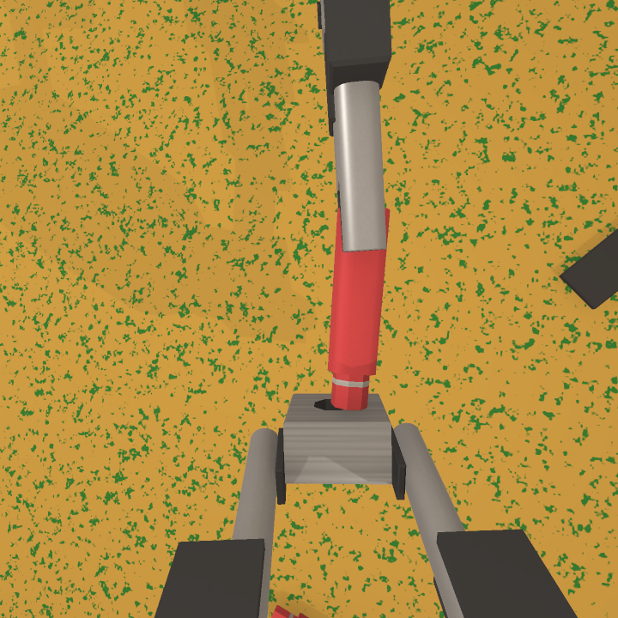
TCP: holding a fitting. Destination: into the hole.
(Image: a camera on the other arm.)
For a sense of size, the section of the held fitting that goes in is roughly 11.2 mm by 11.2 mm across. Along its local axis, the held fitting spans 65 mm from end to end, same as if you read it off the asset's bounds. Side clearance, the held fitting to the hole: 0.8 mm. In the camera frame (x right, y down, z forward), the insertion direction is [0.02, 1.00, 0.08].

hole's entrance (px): (333, 404)
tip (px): (348, 406)
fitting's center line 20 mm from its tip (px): (353, 345)
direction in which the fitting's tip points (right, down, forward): [-0.07, 1.00, 0.00]
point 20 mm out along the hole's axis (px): (332, 346)

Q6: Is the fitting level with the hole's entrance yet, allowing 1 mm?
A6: yes
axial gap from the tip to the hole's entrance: 1 mm
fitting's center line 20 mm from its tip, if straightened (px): (348, 346)
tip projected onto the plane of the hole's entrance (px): (348, 408)

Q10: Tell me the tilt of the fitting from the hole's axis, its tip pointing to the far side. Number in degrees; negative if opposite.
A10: -5

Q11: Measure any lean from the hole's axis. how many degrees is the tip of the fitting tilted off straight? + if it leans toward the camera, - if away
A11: +5°

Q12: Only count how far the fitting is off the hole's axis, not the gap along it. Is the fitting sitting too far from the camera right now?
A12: No

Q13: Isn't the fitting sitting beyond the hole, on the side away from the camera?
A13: No

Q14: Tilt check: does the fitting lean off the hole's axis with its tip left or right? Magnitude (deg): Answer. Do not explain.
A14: left, 5°
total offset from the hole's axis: 7 mm
